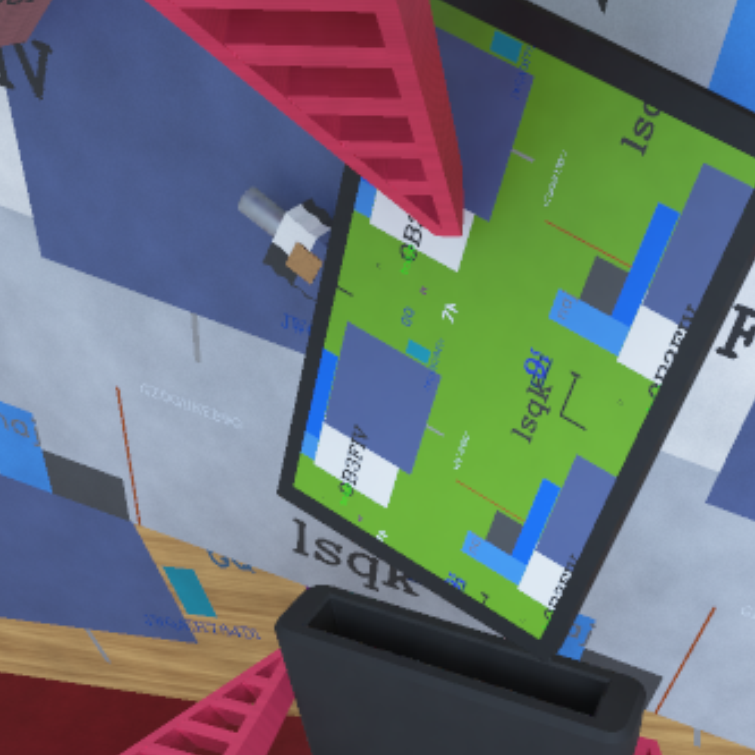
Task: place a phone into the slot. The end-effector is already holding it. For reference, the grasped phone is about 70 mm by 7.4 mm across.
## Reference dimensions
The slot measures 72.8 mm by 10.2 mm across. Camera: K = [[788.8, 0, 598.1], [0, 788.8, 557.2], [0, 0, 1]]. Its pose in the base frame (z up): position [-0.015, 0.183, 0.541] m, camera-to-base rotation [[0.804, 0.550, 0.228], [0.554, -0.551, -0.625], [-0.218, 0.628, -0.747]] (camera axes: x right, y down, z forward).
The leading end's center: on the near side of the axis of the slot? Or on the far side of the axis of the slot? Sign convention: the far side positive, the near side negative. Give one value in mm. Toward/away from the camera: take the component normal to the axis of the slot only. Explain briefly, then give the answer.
Leading end at [417, 571], slot at [454, 651]
Gap along the axis ≈ 24.0 mm
Pushed straight in, it lands at [425, 646]
Its miss has a component of 8.2 px to the far side
Scale that way ≈ 3.18 px/mm
Offset = 8.2 / 3.18 = 2.6 mm
Answer: 2.6
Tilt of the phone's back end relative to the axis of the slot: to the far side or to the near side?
far side
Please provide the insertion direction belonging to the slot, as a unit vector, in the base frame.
[0.51, -0.86, -0.01]
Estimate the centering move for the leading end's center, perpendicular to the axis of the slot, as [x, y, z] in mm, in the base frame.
[5.9, 3.5, -0.4]
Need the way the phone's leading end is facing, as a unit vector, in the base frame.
[0.24, -0.95, 0.18]
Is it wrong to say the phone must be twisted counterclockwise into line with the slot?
No
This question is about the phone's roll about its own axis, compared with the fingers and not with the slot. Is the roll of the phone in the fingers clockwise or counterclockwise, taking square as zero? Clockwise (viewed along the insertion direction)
clockwise
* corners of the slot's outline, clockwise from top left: [329, 595], [607, 680], [593, 714], [305, 623]
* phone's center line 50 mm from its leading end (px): [488, 364]
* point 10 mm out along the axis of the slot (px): [451, 622]
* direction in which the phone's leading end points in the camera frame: [-0.38, 0.77, 0.52]
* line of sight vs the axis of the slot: 42°
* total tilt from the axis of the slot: 20°
